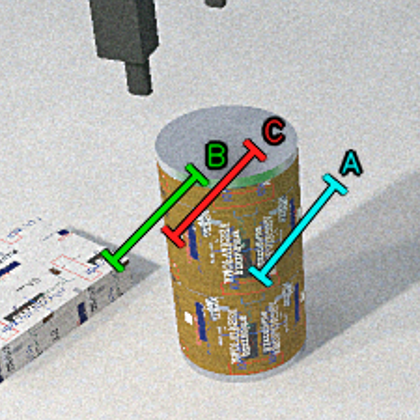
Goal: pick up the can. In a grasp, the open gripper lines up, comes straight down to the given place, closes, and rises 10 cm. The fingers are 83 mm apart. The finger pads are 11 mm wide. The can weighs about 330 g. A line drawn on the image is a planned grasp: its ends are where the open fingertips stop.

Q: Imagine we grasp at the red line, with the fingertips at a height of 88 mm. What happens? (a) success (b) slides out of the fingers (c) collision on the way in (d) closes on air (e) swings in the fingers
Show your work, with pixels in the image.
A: Open fingertips: [173, 236] and [254, 150]
Way in: clear.
The fingers overlap it by 34 mm from their tips.
Width at the pads: 63 mm
Once gripped, the pads press on it about 5° from head-on.
Weight: about 330 g
Center of mass: [235, 246], 11 mm horizontally from the middle of where it's gripped
The pads can hold that.
Answer: a
